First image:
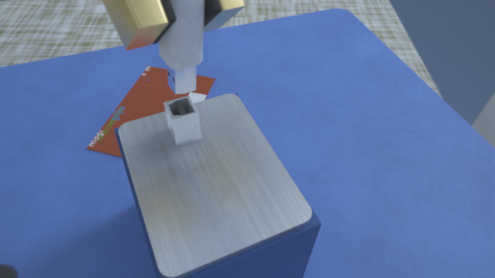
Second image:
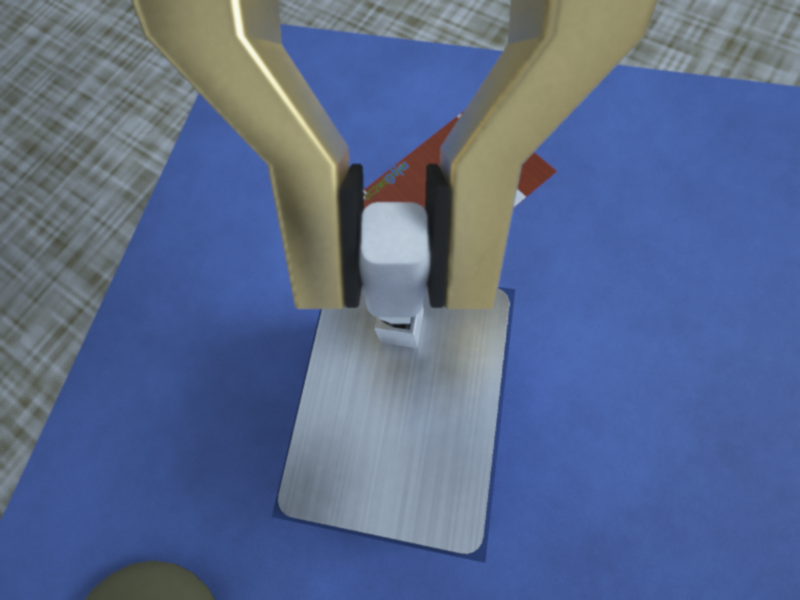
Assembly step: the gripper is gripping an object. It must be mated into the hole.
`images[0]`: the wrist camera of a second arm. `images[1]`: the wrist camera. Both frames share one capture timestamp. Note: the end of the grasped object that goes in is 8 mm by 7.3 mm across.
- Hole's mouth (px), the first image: (180, 107)
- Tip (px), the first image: (181, 87)
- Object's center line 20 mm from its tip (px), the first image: (180, 36)
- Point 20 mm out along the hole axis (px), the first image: (173, 64)
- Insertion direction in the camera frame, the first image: [-0.01, 0.67, 0.74]
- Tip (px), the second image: (394, 307)
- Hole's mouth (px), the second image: (397, 311)
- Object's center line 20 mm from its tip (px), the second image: (394, 277)
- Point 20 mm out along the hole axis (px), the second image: (389, 284)
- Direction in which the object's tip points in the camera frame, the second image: [0.00, 0.29, 0.96]
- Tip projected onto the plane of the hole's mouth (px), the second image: (399, 321)
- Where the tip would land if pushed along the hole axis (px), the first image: (184, 111)
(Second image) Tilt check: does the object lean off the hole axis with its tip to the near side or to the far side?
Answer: Far side
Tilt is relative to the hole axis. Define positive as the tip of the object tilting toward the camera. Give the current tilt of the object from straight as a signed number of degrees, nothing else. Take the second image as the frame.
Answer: -3
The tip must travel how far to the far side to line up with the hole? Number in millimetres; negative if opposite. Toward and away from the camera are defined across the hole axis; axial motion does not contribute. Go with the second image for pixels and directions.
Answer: 2.6
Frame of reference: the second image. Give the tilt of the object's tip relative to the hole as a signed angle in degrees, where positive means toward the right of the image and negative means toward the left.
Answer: -5°
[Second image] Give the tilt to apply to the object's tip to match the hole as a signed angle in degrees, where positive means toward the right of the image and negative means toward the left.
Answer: +5°
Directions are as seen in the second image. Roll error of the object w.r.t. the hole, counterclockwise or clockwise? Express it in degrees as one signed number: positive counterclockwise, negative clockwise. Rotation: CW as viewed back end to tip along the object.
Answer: 10
